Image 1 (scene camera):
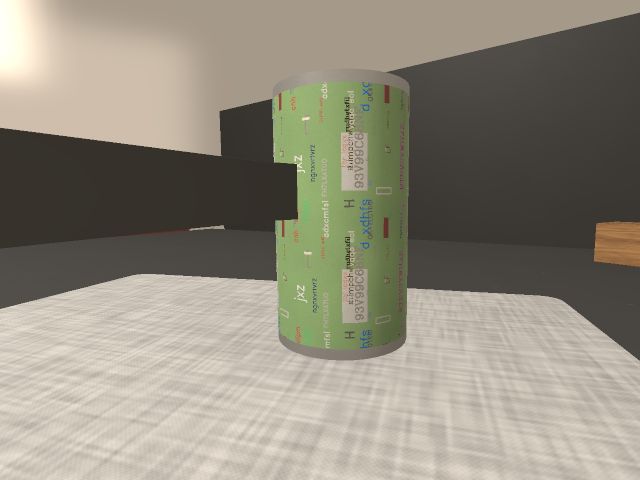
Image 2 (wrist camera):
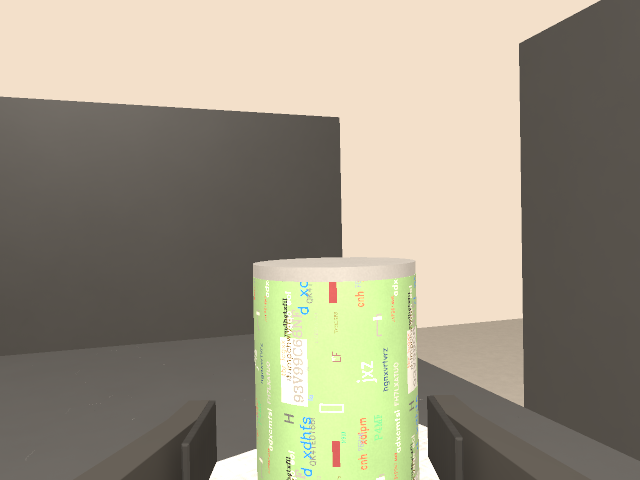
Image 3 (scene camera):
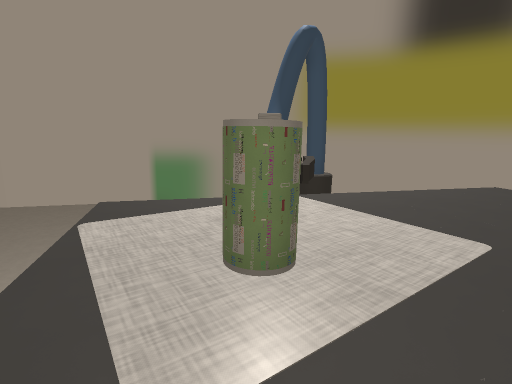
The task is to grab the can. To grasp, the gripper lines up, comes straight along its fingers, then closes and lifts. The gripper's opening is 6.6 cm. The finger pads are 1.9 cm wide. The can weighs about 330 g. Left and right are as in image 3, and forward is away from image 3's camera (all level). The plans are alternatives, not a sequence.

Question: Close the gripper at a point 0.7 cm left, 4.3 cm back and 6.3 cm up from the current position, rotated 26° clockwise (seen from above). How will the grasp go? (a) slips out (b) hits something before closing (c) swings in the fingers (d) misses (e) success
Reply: d

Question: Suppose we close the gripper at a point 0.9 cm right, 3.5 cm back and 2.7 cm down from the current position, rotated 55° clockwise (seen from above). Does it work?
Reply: No.
